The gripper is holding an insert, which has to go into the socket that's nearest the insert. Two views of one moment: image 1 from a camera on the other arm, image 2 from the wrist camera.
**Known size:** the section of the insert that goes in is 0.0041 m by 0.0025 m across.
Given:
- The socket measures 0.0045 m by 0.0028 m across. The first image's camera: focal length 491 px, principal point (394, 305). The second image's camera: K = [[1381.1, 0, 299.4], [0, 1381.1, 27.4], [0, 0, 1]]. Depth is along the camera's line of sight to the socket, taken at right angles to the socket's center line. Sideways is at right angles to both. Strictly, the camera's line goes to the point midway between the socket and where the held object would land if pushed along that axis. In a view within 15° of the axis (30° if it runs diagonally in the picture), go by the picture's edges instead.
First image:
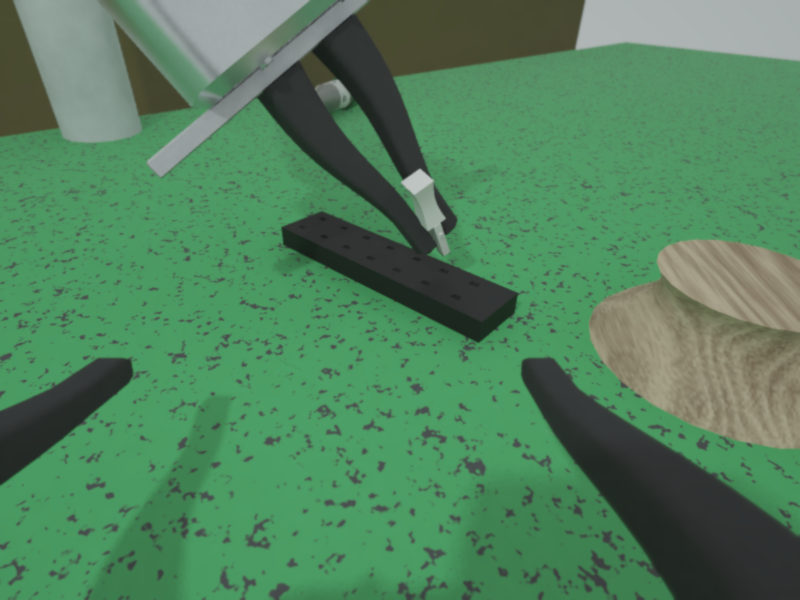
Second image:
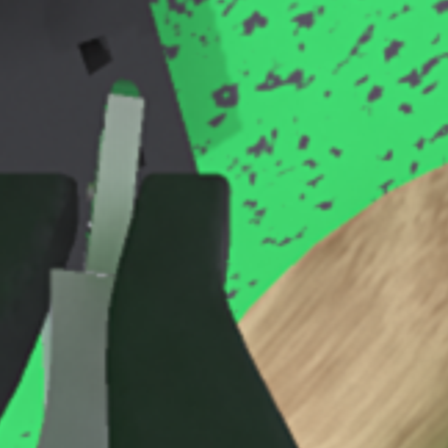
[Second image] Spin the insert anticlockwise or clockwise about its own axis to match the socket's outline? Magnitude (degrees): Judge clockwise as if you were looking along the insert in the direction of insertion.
20 degrees anticlockwise

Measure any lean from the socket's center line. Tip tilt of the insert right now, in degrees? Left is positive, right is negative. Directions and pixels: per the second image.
-29°

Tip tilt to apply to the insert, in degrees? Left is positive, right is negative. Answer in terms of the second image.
+29°

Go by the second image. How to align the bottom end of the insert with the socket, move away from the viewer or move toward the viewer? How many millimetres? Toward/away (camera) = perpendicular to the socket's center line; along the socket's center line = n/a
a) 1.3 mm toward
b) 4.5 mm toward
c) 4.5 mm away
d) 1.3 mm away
d

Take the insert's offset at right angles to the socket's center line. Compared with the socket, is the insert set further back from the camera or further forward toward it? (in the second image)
Further forward
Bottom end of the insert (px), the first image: (443, 255)
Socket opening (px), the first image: (444, 271)
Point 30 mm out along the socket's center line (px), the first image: (450, 206)
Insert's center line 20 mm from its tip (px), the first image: (432, 225)
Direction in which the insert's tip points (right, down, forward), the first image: [0.29, 0.50, 0.82]
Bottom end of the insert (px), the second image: (125, 86)
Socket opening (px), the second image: (96, 53)
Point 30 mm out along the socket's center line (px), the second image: (238, 259)
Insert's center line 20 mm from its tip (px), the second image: (103, 264)
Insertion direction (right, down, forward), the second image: [-0.49, -0.55, 0.67]
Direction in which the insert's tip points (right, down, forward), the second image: [0.00, -0.71, 0.71]
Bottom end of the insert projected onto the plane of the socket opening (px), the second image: (94, 42)
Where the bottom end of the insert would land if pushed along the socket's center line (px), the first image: (442, 269)

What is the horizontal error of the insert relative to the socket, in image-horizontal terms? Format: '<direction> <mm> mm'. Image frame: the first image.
left 1.0 mm

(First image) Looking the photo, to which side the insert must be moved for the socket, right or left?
Right
